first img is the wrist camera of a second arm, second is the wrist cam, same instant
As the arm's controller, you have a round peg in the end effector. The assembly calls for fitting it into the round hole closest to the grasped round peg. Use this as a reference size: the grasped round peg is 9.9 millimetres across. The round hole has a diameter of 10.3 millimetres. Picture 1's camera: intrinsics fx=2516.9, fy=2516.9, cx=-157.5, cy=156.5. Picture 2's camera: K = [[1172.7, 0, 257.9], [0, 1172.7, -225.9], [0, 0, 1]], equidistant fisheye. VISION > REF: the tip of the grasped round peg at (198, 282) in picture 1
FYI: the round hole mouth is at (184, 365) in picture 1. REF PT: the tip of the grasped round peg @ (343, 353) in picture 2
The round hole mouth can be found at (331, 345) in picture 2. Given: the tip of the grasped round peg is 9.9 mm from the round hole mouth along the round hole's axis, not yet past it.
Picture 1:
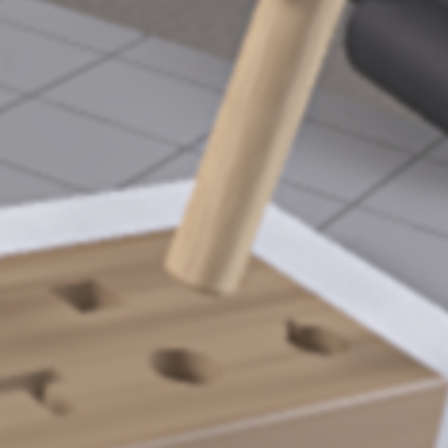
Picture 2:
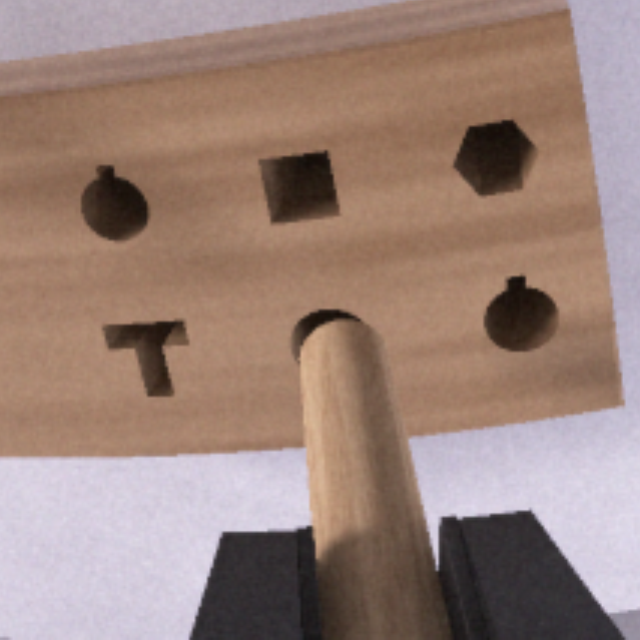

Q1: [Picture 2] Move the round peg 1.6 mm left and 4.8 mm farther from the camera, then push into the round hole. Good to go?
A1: Not yet. Tilt the round peg's tail end 10° left and 2° farther from the camera, pivoting on its tip. Then make that move, and guide it straight in.
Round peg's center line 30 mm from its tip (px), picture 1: (274, 74)
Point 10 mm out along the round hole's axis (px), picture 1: (197, 298)
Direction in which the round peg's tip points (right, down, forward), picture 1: [-0.28, 0.91, 0.31]
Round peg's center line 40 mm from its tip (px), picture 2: (375, 567)
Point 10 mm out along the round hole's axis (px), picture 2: (321, 384)
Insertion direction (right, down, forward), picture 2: [0.18, -0.01, 0.98]
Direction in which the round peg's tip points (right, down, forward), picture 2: [0.00, 0.00, 1.00]
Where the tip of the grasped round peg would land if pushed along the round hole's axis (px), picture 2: (352, 315)
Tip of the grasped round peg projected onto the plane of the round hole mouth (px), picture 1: (185, 349)
